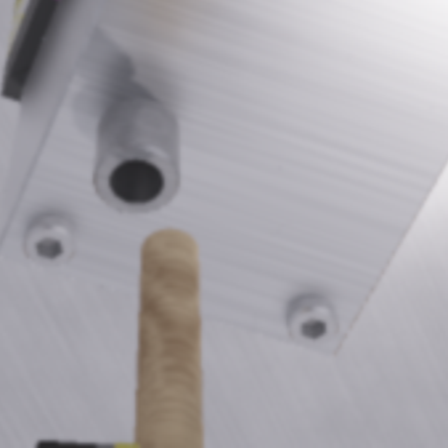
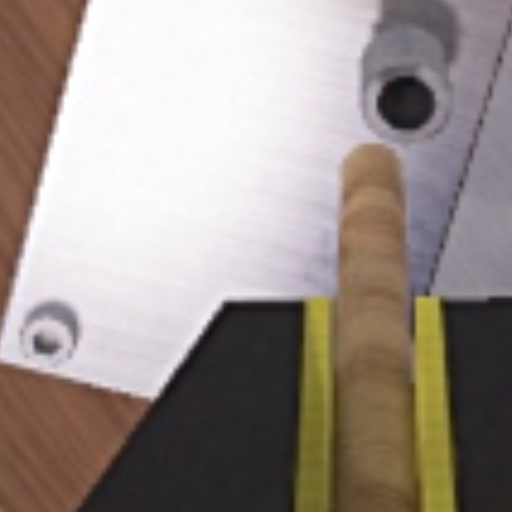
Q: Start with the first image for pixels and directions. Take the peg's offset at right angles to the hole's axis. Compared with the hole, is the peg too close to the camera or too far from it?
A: Too close

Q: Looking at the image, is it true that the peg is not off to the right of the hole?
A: No

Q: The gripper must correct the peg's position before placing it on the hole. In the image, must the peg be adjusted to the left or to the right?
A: To the left

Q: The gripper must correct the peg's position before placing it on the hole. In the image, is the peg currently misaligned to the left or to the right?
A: To the right
